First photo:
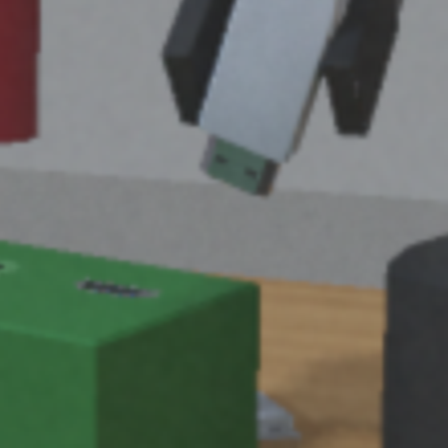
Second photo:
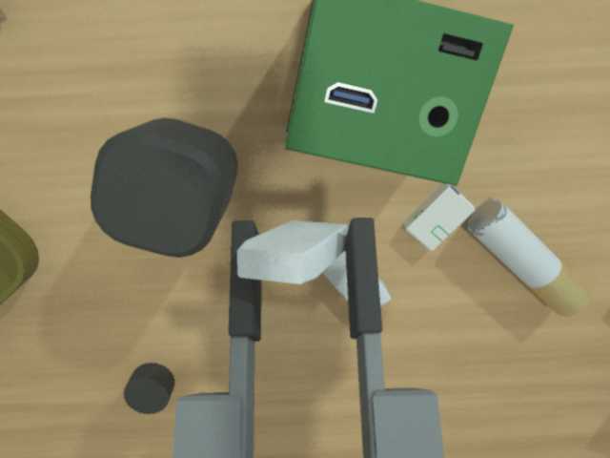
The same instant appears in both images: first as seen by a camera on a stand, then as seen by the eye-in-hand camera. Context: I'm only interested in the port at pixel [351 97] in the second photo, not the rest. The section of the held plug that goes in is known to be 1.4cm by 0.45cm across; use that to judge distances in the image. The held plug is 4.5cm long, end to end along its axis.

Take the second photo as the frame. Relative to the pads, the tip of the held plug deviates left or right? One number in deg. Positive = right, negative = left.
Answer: 19
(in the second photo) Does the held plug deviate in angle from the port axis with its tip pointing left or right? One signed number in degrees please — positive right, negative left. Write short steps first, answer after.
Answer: Tip at [326, 229]
30 mm back along its center line: [293, 250]
If it were straight, that would be at [333, 272]
The difference has a component of 39.9 px left
At about 4.02 px/mm, that's 39.9 / 4.02 = 9.9 mm
Its tail end leans asin(9.9 / 30) = 19° that way, so its tip points right
=> 19
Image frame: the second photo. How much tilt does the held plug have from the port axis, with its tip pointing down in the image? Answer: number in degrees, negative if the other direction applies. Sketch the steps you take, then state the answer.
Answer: Tip at [326, 229]
30 mm back along its center line: [293, 250]
If it were straight, that would be at [333, 272]
The difference has a component of 18.7 px up in the image
At about 3.66 px/mm, that's 18.7 / 3.66 = 5.1 mm
Its tail end leans asin(5.1 / 30) = 10° that way, so its tip points down in the image
=> 10
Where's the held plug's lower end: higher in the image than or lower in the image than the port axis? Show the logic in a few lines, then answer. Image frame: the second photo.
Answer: Tip at [326, 229], port at [351, 97]
Gap along the axis ≈ 12.7 mm
Pushed straight in, it lands at [324, 216]
Its miss has a component of 119.0 px down in the image
Scale that way ≈ 3.06 px/mm
Offset = 119.0 / 3.06 = 38.9 mm
=> lower
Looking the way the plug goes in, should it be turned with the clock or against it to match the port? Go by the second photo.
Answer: With it
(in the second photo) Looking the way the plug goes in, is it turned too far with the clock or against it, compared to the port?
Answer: Against it
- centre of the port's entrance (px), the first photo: [114, 289]
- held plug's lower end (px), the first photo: [233, 182]
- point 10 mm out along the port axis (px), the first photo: [114, 232]
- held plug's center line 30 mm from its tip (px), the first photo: [280, 38]
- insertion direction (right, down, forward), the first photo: [0.00, 0.98, 0.18]
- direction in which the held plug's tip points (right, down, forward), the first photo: [-0.24, 0.86, 0.45]
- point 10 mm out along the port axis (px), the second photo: [355, 99]
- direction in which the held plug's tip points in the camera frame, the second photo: [0.32, -0.17, 0.93]
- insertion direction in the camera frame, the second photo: [-0.01, -0.35, 0.94]
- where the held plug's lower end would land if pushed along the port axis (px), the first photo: [232, 248]
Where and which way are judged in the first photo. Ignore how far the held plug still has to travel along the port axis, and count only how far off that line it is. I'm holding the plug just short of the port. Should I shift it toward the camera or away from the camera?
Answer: I should shift it toward the camera.
